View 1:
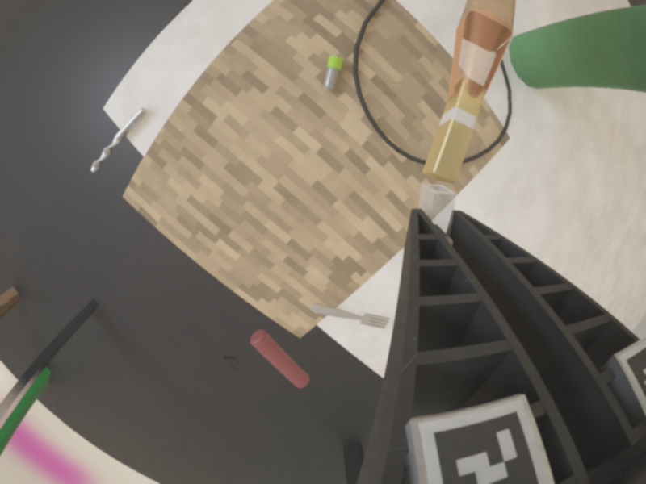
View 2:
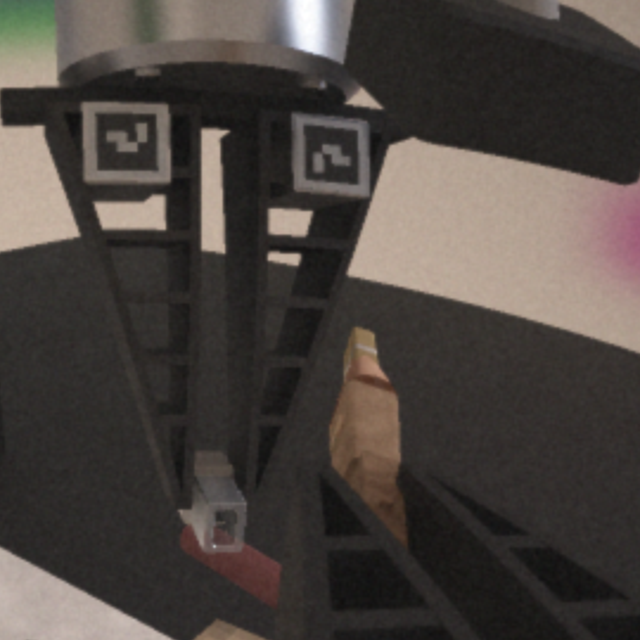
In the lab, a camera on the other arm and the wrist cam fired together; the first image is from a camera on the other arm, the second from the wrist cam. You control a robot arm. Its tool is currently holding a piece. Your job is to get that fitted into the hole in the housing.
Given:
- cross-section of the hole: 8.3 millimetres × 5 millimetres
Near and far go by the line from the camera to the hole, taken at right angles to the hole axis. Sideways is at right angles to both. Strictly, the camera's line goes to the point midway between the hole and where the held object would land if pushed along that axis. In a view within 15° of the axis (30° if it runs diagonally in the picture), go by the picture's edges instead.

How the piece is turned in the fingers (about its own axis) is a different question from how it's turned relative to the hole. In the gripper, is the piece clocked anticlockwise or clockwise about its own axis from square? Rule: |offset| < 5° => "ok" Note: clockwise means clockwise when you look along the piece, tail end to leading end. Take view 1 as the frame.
Clockwise

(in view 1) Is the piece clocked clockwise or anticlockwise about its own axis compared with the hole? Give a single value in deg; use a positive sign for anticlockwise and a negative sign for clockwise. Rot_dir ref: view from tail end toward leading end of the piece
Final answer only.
-9.3

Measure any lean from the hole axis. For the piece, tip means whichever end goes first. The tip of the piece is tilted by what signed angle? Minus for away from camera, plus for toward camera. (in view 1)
+16.0°

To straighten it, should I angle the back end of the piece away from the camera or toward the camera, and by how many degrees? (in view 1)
Toward the camera, 16.0 degrees

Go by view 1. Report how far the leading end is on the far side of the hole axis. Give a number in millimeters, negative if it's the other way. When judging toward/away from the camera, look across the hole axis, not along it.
-48.5

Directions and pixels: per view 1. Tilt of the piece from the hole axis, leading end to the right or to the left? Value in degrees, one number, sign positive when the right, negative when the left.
-14.6

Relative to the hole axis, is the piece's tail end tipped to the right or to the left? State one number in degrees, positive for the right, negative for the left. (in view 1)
14.6

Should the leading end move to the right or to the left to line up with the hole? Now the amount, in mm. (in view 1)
0.5 mm right

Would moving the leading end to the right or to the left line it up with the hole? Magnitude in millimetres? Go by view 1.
0.5 mm right

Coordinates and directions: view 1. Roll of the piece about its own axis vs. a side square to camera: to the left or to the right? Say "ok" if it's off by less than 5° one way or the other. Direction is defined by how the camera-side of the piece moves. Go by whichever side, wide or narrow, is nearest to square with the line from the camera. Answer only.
Right
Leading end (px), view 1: x=437, y=177
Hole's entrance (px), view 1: x=438, y=188
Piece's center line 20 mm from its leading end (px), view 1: x=471, y=77
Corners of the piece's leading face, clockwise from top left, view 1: x=421, y=173, x=431, y=172, x=455, y=183, x=441, y=182
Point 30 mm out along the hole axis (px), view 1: x=445, y=100
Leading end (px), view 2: x=358, y=346
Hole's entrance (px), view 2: x=225, y=528
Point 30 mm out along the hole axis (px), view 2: x=260, y=601
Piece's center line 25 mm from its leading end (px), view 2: x=362, y=400
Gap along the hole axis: 11.7 mm
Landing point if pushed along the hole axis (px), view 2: x=336, y=332
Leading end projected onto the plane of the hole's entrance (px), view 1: x=428, y=241
